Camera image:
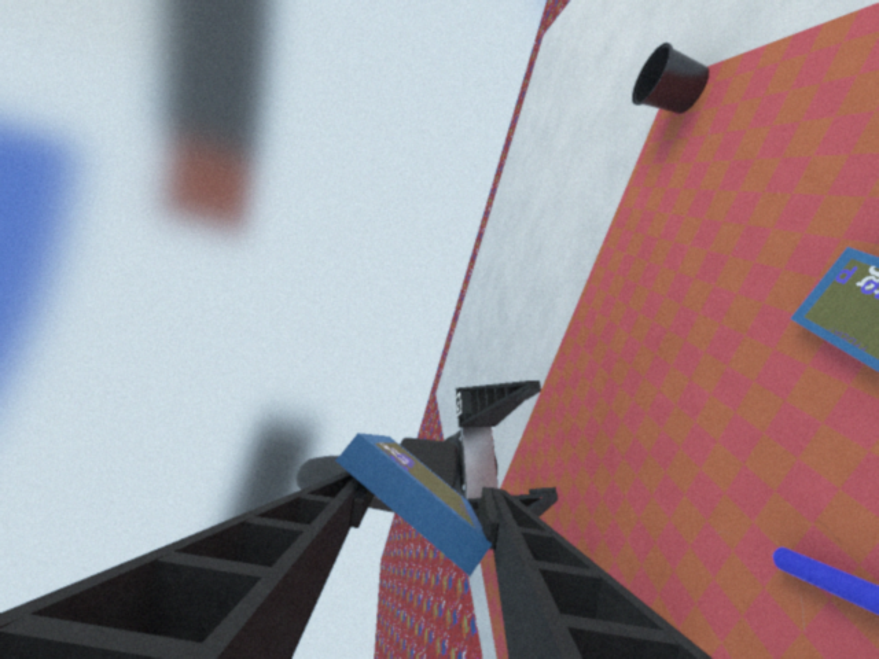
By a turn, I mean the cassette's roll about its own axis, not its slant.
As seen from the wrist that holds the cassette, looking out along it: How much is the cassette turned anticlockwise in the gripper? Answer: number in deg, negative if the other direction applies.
-30
